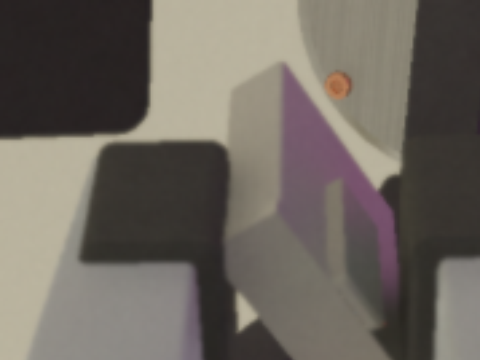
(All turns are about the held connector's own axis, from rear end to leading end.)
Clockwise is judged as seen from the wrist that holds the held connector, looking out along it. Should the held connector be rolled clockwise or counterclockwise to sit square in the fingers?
Clockwise
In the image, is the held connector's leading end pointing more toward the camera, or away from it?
Away
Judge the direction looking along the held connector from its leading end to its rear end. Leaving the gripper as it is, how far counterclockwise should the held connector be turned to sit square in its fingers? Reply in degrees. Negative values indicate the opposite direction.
32
